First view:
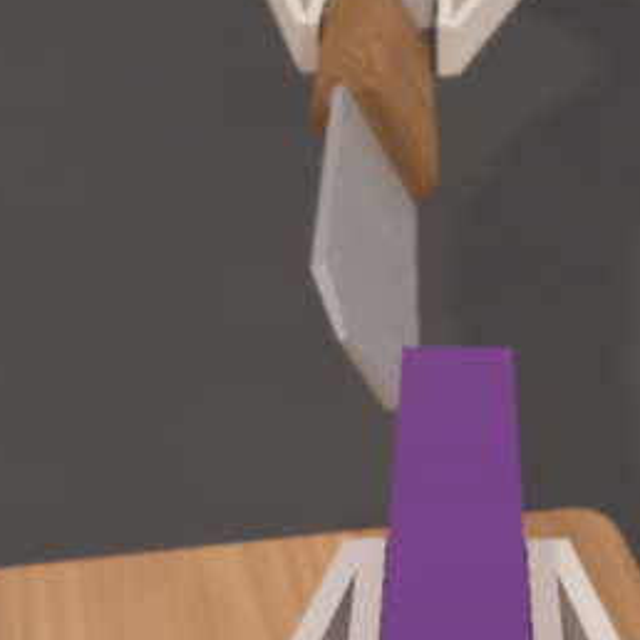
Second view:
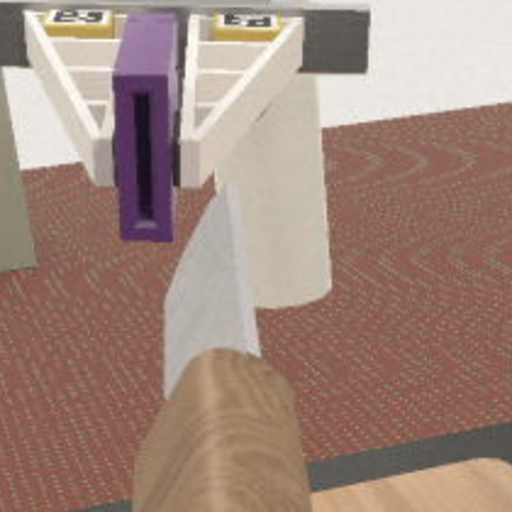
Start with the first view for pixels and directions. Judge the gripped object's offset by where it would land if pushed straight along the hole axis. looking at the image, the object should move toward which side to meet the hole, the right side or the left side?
the right side
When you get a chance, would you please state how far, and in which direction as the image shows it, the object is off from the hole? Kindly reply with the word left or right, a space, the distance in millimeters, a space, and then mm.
left 10.4 mm
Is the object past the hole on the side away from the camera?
Yes
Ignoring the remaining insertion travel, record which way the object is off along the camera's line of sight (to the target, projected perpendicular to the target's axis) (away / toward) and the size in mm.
Away, 4.0 mm
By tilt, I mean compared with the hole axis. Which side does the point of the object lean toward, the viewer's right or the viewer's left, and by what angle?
The viewer's right, 2°
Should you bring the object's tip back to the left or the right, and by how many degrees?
The left, 2°
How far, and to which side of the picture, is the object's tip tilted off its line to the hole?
2° to the right
